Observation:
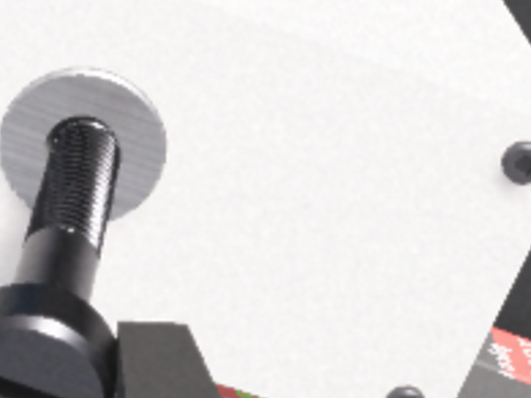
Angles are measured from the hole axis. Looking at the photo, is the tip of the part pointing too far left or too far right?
It's pointing too far right.
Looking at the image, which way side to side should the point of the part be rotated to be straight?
Left
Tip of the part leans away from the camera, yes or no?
No
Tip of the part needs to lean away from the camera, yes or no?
Yes
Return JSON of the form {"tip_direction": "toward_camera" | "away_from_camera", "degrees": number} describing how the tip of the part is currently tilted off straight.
{"tip_direction": "toward_camera", "degrees": 4}
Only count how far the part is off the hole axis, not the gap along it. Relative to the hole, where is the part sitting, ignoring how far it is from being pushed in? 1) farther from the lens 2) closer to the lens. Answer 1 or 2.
2
